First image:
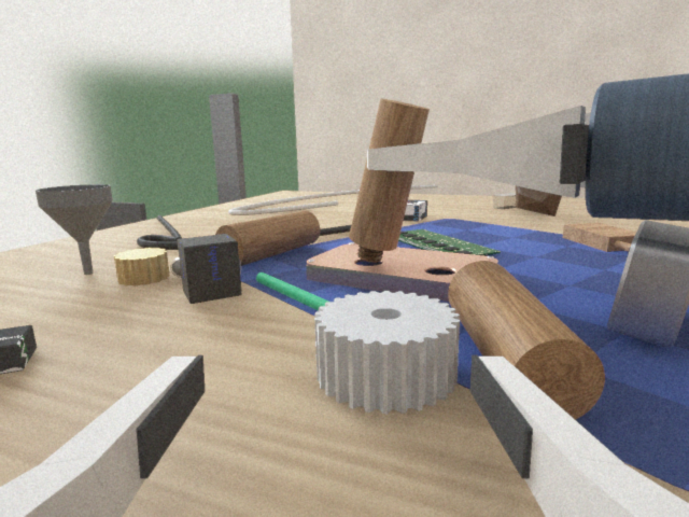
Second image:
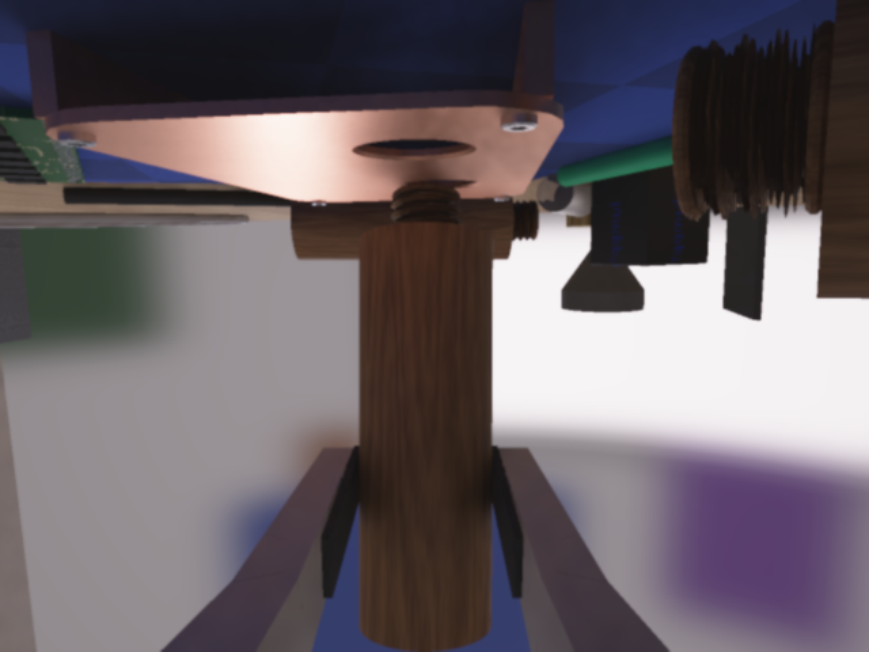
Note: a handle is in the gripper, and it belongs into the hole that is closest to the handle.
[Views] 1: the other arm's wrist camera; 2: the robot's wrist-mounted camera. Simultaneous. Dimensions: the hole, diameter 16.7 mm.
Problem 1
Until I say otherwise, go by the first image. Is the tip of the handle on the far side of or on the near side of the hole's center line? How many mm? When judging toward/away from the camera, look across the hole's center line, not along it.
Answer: 3.7 mm to the far side

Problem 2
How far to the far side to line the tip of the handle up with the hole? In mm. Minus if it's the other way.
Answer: -3.7

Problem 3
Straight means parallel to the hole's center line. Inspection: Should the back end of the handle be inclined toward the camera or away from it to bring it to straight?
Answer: The back end should be inclined 7° away from the camera.

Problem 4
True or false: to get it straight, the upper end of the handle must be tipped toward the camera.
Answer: False

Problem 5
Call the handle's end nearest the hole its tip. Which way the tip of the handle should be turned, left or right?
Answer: It should be turned to the right.
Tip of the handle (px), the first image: [369, 257]
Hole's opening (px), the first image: [368, 262]
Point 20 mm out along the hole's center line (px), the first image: [368, 229]
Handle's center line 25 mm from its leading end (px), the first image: [378, 219]
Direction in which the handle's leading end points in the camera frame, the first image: [-0.19, 0.91, 0.37]
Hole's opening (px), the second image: [441, 184]
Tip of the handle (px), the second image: [426, 194]
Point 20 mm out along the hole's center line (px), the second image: [442, 275]
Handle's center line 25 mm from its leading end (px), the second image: [426, 304]
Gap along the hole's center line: 2.0 mm
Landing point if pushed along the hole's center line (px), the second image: [426, 185]
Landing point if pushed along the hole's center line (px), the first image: [369, 260]

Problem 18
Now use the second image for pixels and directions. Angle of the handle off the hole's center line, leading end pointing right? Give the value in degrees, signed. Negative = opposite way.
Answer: +1
